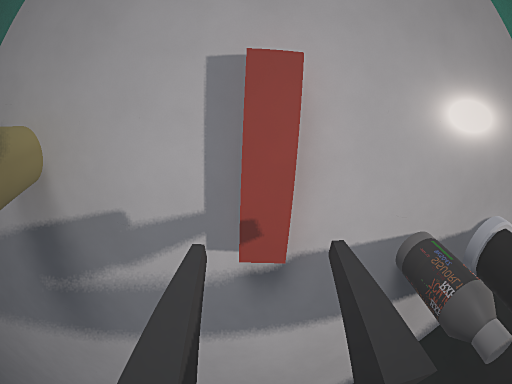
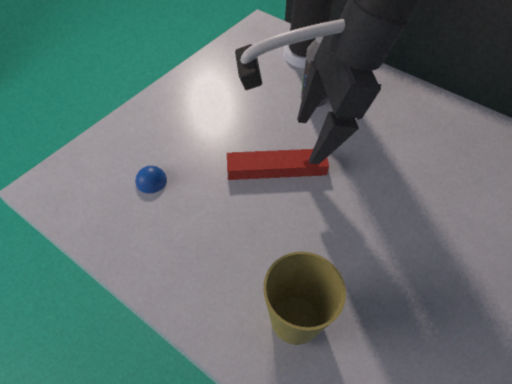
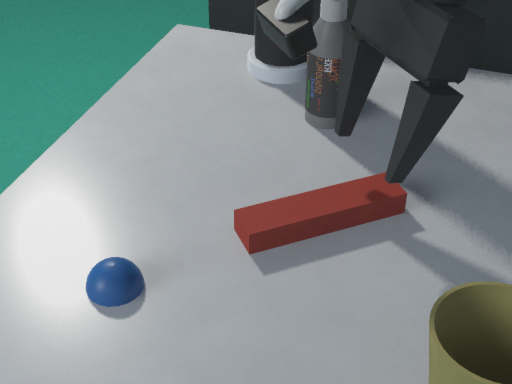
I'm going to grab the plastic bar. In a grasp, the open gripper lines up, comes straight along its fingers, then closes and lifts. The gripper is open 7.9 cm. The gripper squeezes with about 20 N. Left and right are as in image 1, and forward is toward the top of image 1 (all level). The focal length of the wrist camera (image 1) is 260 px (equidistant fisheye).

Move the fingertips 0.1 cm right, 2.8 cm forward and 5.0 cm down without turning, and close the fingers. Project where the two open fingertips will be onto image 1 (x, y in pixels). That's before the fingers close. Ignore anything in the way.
(213, 183) and (316, 181)

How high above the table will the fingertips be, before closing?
1.3 cm

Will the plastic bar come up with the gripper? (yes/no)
yes
